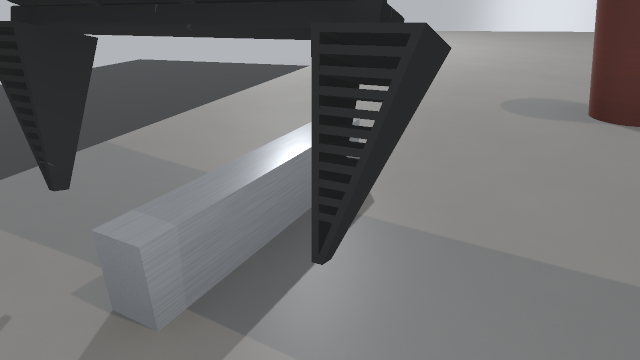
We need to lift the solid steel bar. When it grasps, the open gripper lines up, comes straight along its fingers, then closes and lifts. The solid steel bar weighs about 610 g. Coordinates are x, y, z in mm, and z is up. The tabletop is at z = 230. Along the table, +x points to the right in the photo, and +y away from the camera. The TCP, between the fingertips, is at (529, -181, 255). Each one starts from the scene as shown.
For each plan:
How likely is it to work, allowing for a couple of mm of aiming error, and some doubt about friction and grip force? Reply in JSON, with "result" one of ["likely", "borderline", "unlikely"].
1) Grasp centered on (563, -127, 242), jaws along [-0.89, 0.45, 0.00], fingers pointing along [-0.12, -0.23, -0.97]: {"result": "likely"}
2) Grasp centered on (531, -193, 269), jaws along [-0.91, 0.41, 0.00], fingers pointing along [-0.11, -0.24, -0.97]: {"result": "unlikely"}
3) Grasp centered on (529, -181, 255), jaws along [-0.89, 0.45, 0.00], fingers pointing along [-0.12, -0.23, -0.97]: {"result": "borderline"}
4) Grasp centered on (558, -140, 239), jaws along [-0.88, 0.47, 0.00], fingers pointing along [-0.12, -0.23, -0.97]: {"result": "likely"}
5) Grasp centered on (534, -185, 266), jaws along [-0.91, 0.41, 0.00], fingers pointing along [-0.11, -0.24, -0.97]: {"result": "unlikely"}
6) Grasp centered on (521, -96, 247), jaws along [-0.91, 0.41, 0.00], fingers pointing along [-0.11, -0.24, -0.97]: {"result": "unlikely"}
